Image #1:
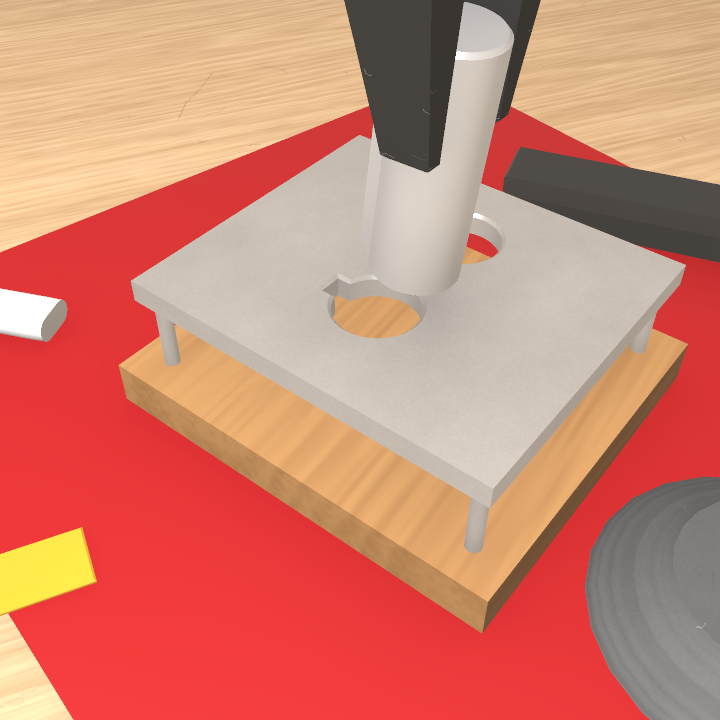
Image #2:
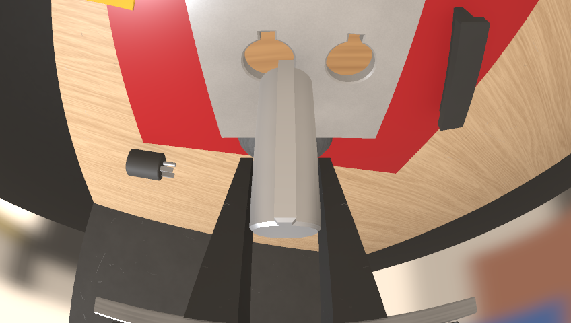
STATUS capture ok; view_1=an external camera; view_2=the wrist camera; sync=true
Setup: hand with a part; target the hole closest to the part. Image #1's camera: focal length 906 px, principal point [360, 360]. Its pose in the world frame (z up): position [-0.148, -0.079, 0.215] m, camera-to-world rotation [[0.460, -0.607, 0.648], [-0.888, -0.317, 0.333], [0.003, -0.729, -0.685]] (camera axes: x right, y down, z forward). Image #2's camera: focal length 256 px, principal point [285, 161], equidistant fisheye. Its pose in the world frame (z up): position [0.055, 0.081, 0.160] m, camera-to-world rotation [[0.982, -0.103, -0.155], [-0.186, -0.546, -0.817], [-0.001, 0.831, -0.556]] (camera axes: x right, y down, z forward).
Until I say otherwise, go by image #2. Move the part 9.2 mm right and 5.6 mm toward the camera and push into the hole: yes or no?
No. That move goes the wrong way. Tilt the part's back end 7 deg toward the camera, pivoting on its tip. Shift the part 9.2 mm left and 5.6 mm toward the camera. Then push it straight in.
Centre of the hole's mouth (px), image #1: [376, 305]
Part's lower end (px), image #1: [414, 267]
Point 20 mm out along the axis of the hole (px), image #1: [378, 248]
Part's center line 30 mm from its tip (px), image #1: [429, 179]
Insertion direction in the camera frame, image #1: [0.00, 0.73, 0.69]
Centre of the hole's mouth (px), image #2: [268, 61]
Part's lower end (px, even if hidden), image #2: [285, 84]
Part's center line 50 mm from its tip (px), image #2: [285, 177]
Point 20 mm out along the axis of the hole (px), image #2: [266, 86]
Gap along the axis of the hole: 11.3 mm
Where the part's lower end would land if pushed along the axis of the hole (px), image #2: [285, 71]
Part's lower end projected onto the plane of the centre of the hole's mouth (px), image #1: [412, 298]
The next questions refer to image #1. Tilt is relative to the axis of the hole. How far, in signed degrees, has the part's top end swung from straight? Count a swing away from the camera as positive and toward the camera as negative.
-4°
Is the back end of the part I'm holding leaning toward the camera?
Yes.
